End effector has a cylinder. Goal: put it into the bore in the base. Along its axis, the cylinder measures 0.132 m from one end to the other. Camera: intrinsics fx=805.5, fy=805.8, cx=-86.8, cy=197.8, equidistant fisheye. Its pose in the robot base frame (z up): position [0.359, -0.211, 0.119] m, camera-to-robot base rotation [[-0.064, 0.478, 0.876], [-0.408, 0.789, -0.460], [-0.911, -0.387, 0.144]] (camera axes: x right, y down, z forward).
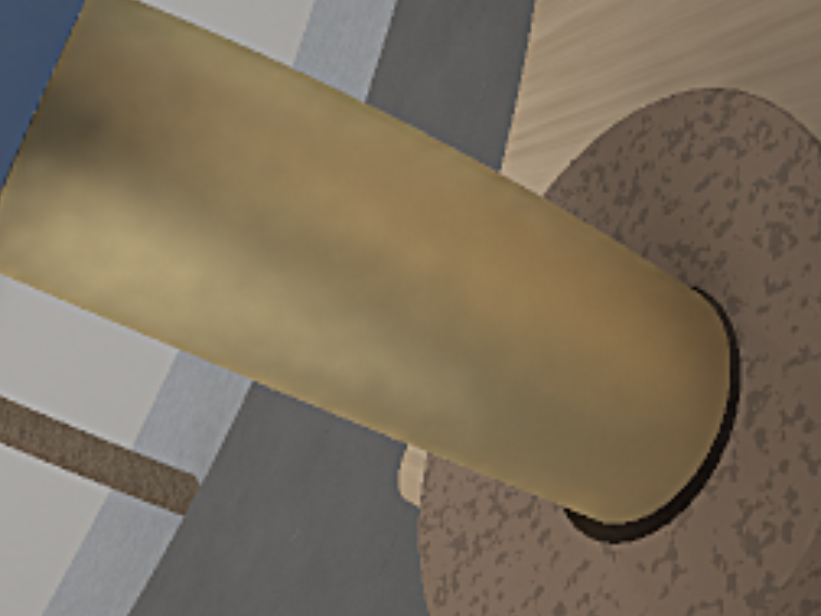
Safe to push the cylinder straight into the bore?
Yes. It's lined up and straight, so guide it straight in.
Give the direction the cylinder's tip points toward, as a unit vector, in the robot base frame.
[0.00, 0.00, -1.00]
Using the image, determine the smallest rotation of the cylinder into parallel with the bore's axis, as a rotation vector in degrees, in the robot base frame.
[0, 0, 0]
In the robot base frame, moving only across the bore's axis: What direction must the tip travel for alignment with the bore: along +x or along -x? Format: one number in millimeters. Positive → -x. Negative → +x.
-1
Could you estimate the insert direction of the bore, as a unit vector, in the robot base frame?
[0.00, 0.00, -1.00]
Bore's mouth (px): (640, 411)
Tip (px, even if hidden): (648, 407)
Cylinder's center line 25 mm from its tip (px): (525, 344)
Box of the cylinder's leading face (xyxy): [578, 306, 726, 511]
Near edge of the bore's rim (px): (722, 455)
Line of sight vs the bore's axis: 44.8°
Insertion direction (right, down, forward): [0.91, 0.39, -0.14]
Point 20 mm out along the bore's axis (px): (546, 363)
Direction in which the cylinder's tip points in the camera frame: [0.91, 0.39, -0.14]
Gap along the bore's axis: 0 mm
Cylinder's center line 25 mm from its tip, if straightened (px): (525, 344)
